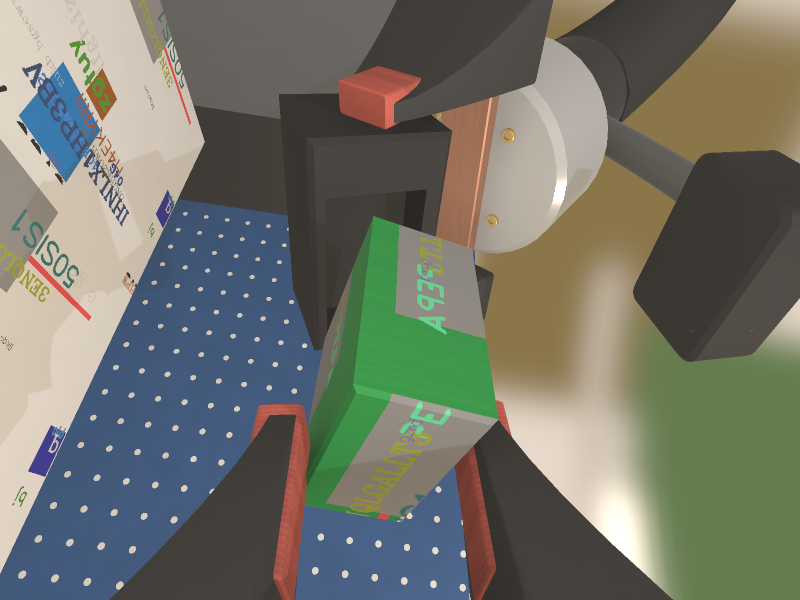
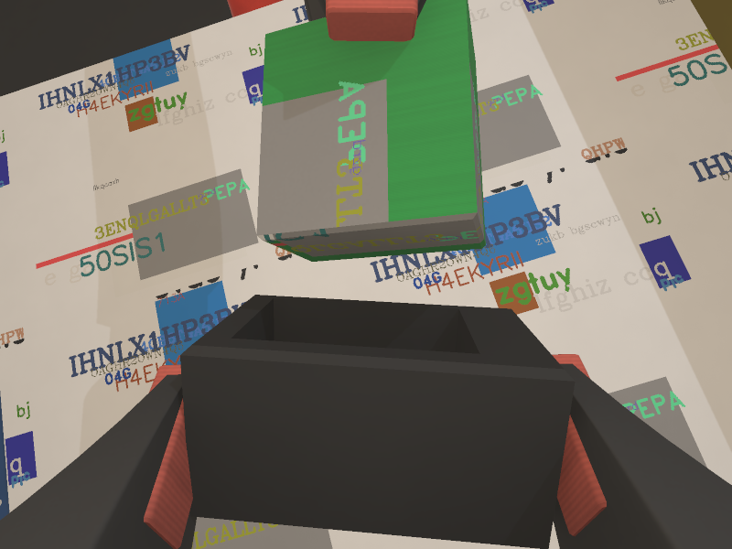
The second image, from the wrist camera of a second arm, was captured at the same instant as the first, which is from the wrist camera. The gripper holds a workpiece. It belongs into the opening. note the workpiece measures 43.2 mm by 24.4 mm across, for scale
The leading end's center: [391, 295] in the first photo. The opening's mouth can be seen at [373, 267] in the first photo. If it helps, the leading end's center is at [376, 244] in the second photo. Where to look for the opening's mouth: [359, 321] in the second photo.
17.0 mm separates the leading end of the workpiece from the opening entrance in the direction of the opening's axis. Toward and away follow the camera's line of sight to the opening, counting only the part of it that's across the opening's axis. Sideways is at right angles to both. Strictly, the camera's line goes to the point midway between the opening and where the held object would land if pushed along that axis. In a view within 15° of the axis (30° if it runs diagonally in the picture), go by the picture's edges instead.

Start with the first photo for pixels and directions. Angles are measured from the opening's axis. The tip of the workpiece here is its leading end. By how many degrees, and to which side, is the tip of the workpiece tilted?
22° to the right
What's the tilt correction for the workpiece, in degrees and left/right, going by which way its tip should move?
22° left
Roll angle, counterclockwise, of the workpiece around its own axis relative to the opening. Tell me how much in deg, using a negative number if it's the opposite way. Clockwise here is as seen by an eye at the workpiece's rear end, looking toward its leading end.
-15
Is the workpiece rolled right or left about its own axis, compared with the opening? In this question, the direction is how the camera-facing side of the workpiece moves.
right
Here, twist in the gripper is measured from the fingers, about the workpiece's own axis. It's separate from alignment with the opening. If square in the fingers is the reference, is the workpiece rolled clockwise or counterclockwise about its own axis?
clockwise
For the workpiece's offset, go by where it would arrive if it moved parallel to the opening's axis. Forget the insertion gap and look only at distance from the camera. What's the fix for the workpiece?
Move it away from the camera.
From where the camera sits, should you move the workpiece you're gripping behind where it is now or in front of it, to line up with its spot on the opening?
Behind
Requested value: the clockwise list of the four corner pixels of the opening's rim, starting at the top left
[325, 199], [426, 189], [409, 319], [327, 335]
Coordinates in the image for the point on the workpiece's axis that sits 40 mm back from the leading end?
[384, 432]
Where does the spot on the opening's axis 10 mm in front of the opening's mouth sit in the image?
[385, 288]
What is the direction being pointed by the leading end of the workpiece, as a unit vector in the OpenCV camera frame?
[0.02, -0.68, 0.74]
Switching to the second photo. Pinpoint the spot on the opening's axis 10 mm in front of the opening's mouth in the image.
[361, 277]
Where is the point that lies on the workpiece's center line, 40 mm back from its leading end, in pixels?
[375, 74]
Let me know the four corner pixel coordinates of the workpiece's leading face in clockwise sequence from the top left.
[262, 240], [472, 219], [481, 248], [312, 261]
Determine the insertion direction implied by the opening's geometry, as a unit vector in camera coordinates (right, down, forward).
[-0.04, 0.97, 0.22]
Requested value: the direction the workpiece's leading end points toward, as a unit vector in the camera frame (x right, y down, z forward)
[0.00, 0.98, -0.18]
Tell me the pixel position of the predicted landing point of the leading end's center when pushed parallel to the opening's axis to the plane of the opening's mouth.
[373, 320]
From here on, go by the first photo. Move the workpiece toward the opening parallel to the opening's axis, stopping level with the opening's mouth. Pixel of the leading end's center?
[370, 259]
